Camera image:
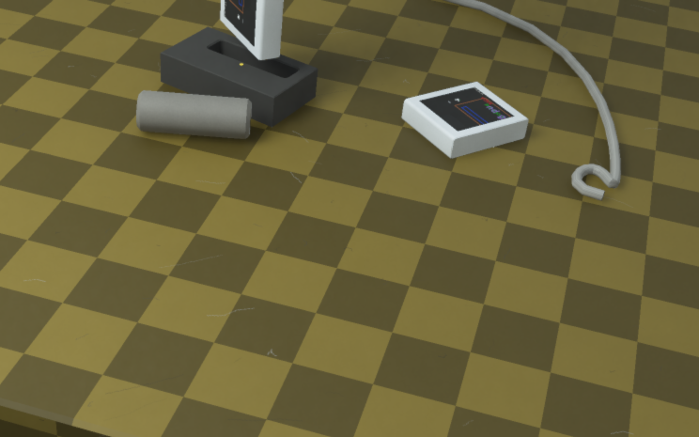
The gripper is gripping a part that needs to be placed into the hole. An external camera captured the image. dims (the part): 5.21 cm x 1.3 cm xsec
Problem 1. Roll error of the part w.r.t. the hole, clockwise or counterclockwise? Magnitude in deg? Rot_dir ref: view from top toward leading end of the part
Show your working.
Across its leading end, its midline runs from (239, 39) to (259, 36)
Matched to the hole, that would run from (242, 41) to (255, 34)
So it's rolled about 30° clockwise
Answer: Clockwise, 30°
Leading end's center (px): (249, 38)
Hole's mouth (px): (252, 57)
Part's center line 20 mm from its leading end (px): (250, 3)
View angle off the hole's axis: 63°
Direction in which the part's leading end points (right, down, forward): [-0.09, 0.78, 0.62]
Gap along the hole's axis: 11.8 mm
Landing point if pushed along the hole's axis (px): (248, 57)
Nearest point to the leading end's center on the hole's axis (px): (253, 38)
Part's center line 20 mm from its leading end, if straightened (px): (250, 3)
